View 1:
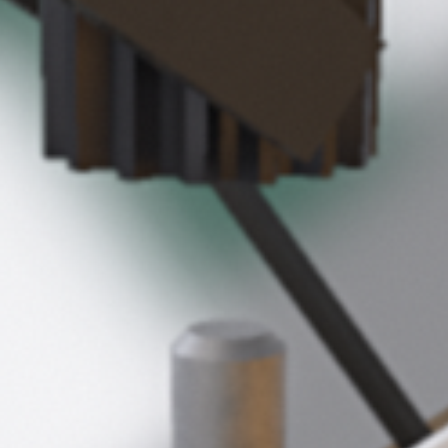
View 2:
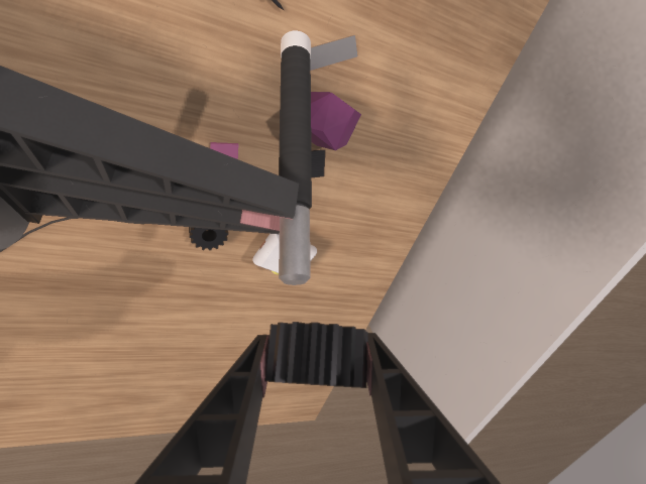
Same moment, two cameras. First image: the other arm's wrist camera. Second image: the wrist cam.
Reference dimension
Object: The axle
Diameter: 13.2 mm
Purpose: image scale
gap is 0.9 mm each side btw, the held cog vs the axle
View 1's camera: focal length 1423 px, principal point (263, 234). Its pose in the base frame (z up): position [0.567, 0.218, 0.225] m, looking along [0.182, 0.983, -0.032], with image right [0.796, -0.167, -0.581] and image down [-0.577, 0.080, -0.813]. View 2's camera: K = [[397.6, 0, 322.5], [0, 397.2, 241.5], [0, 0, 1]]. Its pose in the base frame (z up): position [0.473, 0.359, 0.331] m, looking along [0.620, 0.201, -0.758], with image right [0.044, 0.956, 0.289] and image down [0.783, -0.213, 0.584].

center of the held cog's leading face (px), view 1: (209, 150)
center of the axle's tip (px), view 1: (228, 328)
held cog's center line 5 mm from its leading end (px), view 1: (210, 108)
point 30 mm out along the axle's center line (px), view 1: (228, 59)
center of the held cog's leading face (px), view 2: (318, 329)
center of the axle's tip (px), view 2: (294, 282)
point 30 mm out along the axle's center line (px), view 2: (294, 358)
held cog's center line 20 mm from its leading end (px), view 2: (315, 382)
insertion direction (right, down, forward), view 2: [-0.02, -0.94, 0.33]
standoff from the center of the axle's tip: 19.0 mm
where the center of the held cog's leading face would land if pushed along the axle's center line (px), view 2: (318, 282)
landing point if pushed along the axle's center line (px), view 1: (210, 309)
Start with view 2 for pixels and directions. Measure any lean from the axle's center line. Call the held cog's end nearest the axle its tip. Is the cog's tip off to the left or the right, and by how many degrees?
The right, 4.5°
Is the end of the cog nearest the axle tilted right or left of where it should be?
right
